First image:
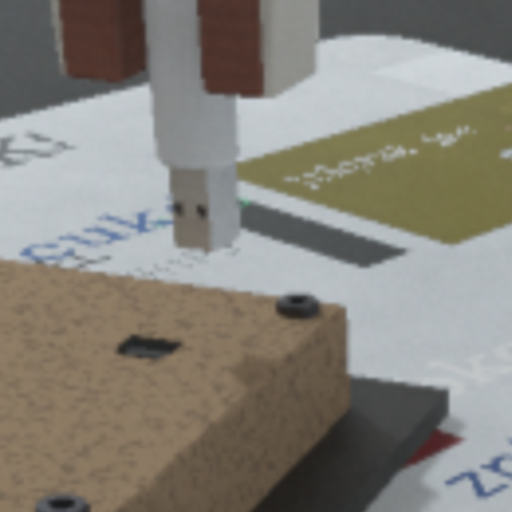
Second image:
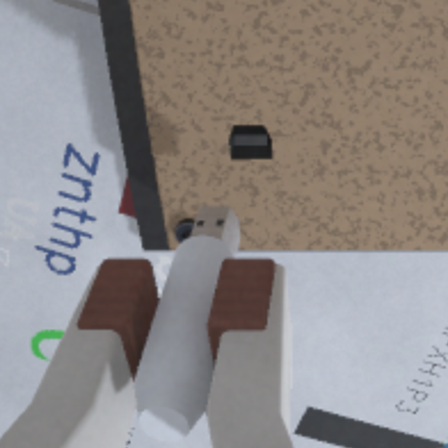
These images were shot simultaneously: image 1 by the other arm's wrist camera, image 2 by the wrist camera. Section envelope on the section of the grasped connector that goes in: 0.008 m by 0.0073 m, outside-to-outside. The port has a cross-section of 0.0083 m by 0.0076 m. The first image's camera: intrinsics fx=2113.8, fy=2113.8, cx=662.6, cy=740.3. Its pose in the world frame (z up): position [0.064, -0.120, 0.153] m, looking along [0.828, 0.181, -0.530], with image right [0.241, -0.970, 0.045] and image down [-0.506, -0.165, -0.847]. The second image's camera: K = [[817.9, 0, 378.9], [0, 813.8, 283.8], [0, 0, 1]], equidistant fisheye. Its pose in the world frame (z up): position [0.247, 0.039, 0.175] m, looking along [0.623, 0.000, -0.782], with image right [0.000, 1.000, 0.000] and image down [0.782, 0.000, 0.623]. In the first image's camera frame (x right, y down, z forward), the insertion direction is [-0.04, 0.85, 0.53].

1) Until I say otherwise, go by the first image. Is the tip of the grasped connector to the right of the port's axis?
Yes
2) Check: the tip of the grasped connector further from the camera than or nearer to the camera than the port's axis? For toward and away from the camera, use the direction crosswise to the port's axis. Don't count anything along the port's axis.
Further
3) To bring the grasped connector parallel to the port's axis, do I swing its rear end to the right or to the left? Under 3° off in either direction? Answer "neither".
neither
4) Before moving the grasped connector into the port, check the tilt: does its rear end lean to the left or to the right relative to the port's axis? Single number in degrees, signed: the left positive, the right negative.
0.0
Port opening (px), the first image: (147, 347)
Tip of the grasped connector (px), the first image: (204, 242)
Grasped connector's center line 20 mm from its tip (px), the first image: (193, 99)
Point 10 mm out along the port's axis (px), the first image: (141, 279)
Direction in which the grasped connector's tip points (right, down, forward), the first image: [-0.04, 0.85, 0.53]
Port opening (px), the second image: (250, 142)
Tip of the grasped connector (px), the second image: (217, 221)
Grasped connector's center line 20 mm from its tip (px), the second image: (198, 289)
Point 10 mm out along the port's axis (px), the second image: (242, 168)
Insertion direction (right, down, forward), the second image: [0.00, -0.62, 0.78]
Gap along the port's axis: 12.9 mm
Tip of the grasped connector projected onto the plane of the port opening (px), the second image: (228, 185)
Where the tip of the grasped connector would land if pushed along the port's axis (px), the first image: (210, 329)
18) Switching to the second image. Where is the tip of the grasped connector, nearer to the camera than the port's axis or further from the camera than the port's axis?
Further
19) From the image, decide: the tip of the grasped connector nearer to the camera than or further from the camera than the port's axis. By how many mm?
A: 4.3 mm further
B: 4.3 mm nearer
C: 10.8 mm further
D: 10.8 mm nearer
C
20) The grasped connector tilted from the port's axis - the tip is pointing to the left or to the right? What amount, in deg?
0.0°
